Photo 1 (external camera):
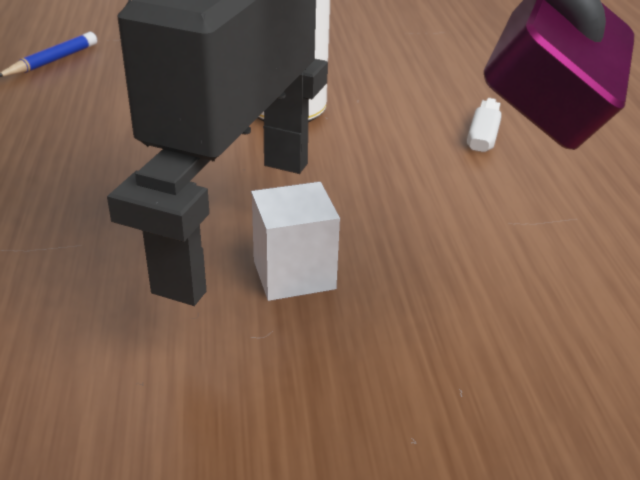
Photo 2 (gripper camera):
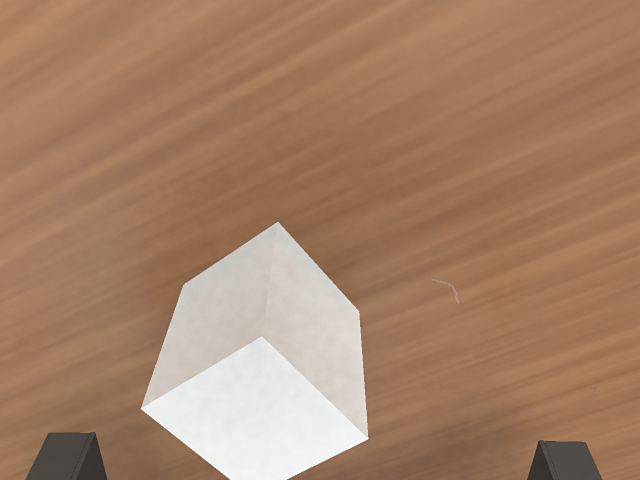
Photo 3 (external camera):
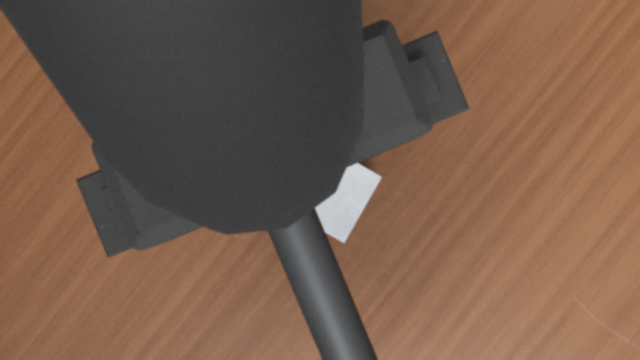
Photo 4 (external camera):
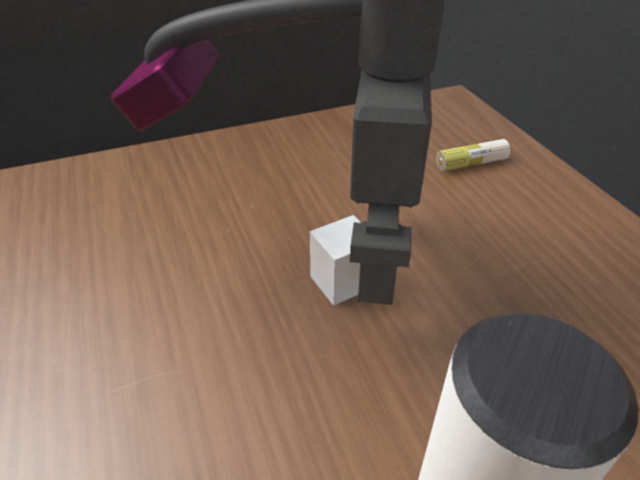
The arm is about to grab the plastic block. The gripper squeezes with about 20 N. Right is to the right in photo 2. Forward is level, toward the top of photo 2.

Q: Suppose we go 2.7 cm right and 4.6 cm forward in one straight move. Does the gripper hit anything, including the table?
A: Yes.
